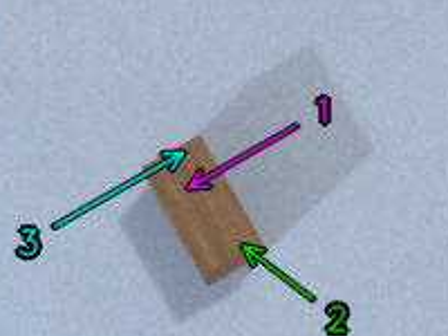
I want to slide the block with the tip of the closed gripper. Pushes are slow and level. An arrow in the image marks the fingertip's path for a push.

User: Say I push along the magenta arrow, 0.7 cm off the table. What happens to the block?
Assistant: It slides, and turns counterclockwise by about 35° (seen from above).
